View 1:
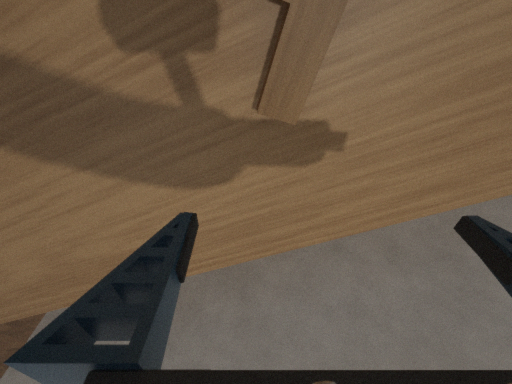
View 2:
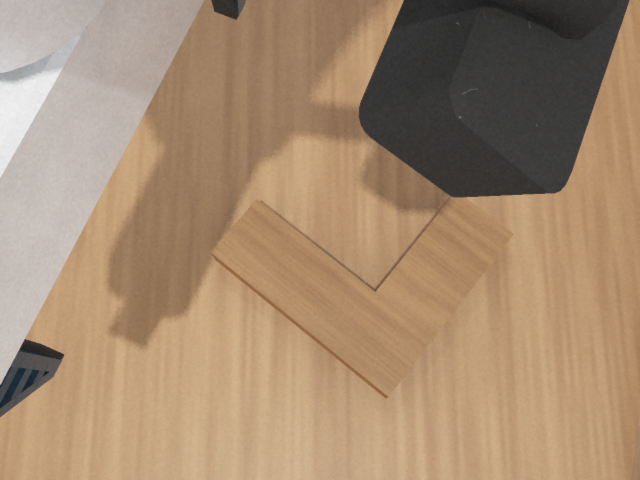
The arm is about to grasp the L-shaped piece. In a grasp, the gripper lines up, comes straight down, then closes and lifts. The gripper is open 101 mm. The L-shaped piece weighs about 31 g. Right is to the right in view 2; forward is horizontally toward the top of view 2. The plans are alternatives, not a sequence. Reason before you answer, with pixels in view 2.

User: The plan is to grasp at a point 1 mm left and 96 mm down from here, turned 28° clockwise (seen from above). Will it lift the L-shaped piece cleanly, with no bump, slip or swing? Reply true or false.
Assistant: Open fingertips: (95, 339) and (301, 180)
Their height above the table: 5 mm
Way in: clear.
The fingers overlap it by 9 mm from their tips.
They only catch its edge, so the first finger pushes it aside.
Answer: false

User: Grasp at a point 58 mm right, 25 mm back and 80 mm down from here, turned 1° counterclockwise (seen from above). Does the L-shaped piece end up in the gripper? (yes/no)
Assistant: Open fingertips: (301, 446) and (404, 189)
Their height above the table: 21 mm
Way in: clear.
Between the pads: nothing. They close 7 mm short of it.
Answer: no
